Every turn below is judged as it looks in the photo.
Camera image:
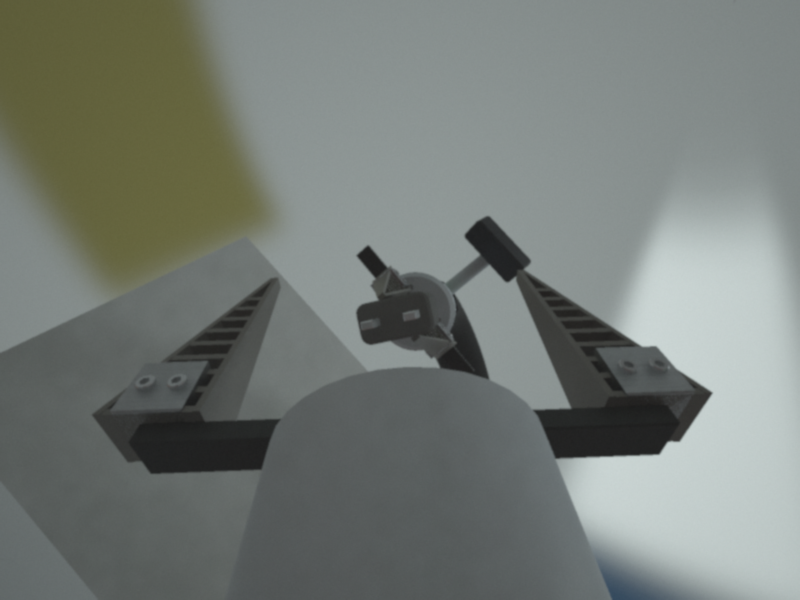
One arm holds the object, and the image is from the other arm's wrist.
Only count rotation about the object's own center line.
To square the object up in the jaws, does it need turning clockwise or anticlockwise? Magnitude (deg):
anticlockwise, 28°

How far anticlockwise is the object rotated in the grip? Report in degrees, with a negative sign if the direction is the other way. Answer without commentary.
-28
